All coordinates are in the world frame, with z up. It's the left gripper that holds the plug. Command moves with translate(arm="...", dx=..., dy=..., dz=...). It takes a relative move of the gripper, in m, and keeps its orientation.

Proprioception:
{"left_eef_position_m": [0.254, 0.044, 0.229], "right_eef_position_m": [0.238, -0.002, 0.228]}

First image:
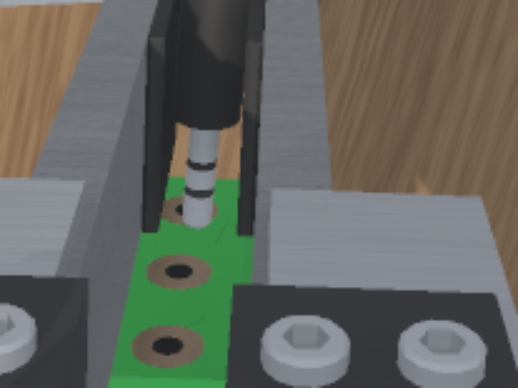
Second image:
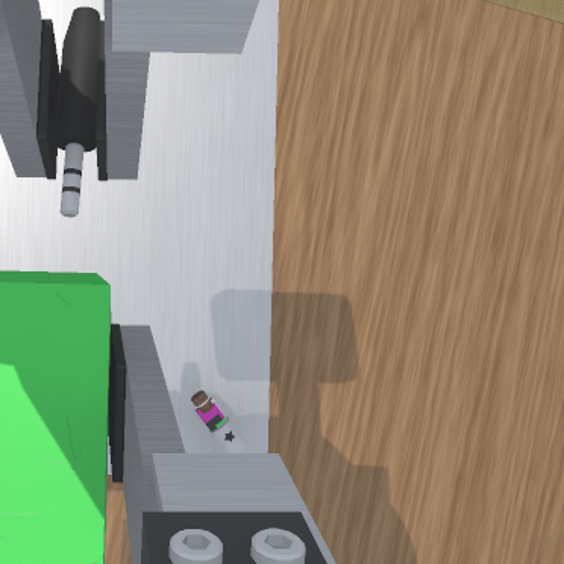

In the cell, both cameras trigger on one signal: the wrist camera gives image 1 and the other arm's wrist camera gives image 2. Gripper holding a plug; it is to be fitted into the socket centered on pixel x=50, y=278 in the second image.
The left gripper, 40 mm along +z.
translate(arm="left", dx=0.000, dy=0.000, dz=0.040)
